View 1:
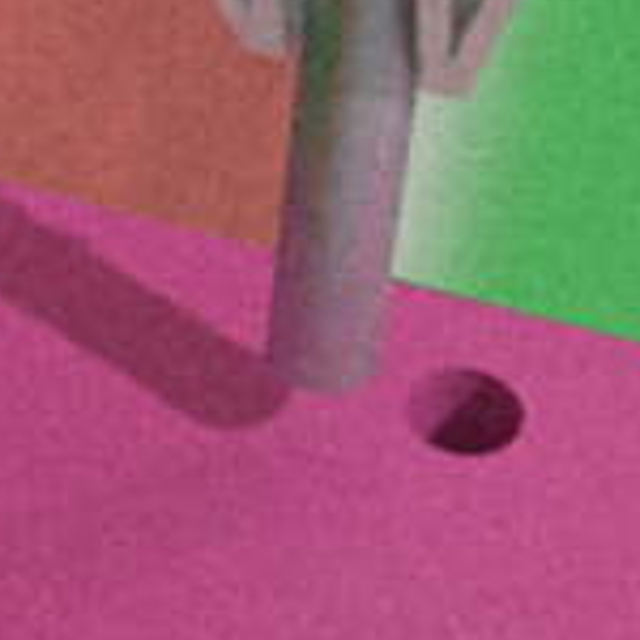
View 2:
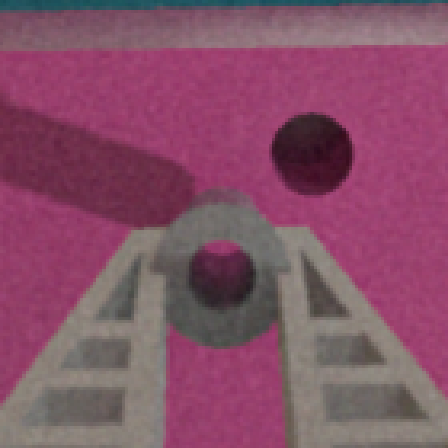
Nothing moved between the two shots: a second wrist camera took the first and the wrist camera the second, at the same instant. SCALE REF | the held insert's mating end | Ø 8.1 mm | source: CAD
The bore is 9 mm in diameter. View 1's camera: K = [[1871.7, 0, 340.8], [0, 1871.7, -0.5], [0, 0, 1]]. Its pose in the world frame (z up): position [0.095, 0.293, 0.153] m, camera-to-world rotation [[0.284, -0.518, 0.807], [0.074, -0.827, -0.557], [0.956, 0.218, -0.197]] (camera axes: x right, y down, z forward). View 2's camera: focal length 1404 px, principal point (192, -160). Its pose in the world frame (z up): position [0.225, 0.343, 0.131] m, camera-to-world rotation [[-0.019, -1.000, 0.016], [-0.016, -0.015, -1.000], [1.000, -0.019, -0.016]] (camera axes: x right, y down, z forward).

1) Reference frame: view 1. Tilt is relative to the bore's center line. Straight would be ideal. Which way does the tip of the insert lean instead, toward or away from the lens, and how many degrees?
Toward the lens, 8°
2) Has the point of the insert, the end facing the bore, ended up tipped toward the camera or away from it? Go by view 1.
Toward the camera
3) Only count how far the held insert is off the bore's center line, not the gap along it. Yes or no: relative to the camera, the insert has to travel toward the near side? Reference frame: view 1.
No
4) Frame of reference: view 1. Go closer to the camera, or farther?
Farther.
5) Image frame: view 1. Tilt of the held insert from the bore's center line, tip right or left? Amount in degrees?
left, 1 deg
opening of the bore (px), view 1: (463, 410)
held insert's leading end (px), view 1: (321, 358)
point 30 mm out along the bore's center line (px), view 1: (514, 86)
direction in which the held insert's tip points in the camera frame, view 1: [-0.11, 0.89, 0.43]
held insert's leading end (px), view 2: (221, 227)
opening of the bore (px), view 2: (312, 154)
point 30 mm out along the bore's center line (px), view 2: (336, 227)
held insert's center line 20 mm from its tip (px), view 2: (221, 252)
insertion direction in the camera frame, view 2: [0.02, 0.02, 1.00]
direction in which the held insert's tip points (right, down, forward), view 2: [0.02, 0.16, 0.99]
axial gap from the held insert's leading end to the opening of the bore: 7.2 mm
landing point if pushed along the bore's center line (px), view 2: (221, 209)
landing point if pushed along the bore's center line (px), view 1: (314, 429)
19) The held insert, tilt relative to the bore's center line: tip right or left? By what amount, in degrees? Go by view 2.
0 deg
